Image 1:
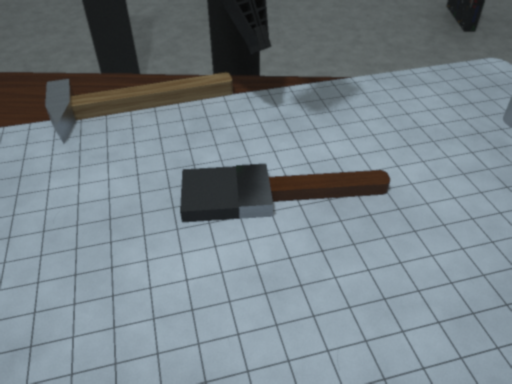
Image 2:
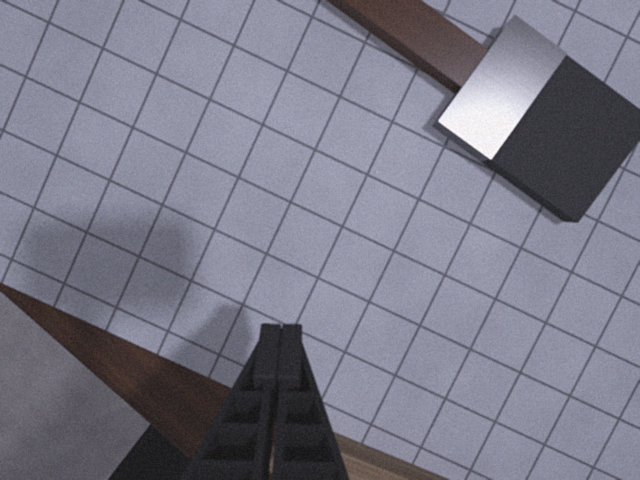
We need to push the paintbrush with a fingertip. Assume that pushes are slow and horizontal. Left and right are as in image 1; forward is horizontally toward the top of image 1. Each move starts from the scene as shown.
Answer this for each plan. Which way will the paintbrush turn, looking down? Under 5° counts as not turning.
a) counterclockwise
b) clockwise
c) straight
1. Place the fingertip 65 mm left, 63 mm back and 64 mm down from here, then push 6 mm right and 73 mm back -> a
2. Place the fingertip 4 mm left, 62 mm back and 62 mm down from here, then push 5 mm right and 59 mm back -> c
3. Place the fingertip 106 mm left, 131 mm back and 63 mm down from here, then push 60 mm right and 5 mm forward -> c
